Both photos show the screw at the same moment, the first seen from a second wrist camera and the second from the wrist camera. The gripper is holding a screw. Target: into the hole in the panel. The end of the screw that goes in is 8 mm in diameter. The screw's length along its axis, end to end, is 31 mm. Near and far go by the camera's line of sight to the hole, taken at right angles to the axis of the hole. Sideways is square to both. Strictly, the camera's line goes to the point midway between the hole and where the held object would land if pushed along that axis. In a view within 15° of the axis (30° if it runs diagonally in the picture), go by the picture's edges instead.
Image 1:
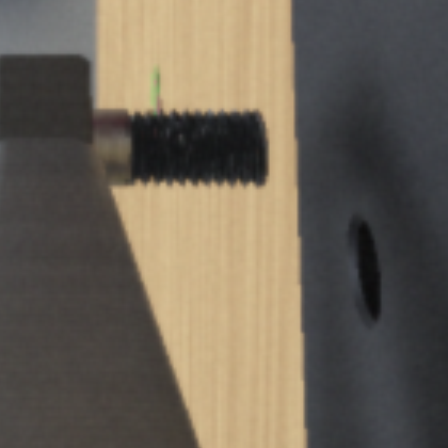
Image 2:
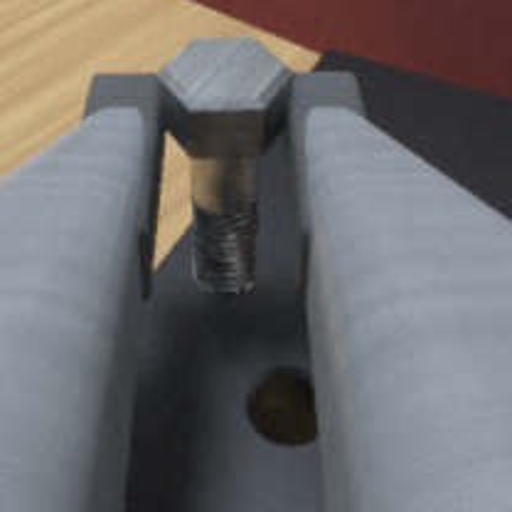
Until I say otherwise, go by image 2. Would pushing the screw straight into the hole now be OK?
No. Shift the screw 8 mm to the right and 13 mm nearer to the camera. Then slide it straight in.
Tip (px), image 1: (261, 147)
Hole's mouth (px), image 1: (363, 269)
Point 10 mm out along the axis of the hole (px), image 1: (252, 269)
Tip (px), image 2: (225, 273)
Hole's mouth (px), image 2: (288, 404)
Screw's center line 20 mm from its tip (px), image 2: (225, 148)
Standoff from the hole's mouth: 6 mm
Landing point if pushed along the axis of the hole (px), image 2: (225, 306)
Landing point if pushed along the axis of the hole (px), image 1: (321, 148)

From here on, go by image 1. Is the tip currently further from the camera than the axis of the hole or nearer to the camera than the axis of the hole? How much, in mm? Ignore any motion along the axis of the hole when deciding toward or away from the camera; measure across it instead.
10 mm further

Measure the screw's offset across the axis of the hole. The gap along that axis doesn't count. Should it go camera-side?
Yes.

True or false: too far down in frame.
False

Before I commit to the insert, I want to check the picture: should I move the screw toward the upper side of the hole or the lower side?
Move it toward the lower side in the picture.
